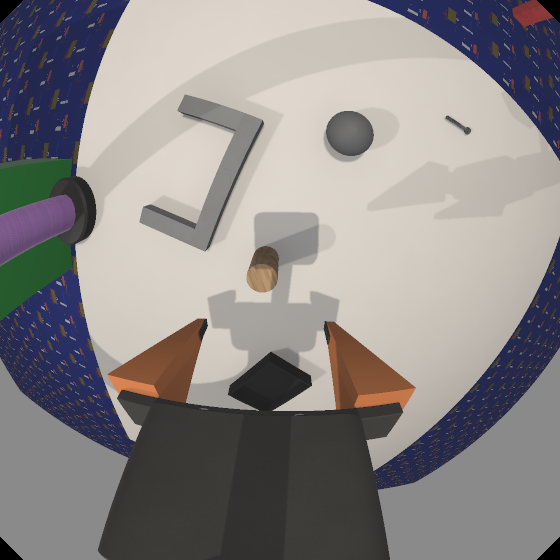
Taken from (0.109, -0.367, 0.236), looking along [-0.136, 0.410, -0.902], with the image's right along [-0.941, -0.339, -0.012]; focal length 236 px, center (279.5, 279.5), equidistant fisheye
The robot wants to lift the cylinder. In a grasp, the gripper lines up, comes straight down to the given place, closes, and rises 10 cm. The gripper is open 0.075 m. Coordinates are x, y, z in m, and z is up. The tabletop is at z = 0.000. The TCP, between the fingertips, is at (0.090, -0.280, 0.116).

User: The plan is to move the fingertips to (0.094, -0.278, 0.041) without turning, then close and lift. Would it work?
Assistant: Yes.
